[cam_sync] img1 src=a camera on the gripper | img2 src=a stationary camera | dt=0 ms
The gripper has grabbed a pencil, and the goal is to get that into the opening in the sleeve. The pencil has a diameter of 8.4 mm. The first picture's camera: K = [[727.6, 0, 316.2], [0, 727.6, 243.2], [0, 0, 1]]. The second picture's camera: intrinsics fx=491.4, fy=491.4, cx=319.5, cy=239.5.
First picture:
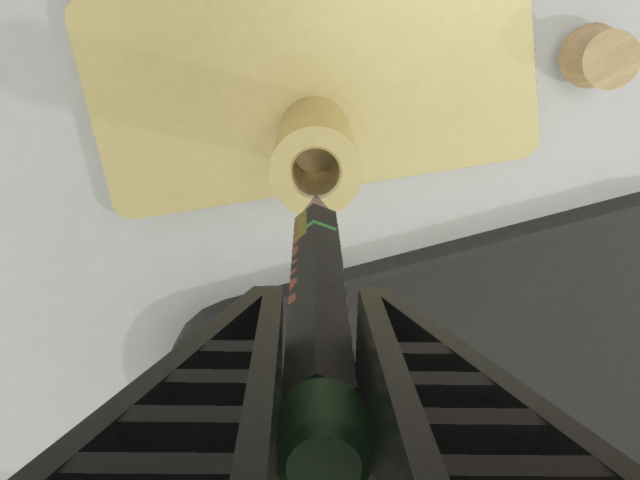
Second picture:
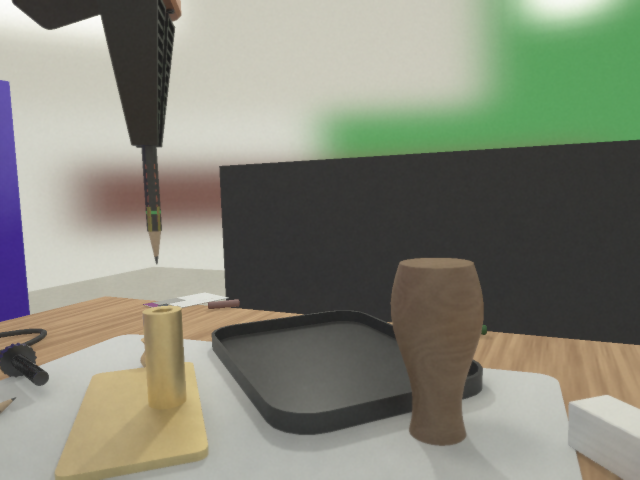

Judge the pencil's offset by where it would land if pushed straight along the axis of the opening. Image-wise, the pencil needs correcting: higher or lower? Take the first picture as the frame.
Lower
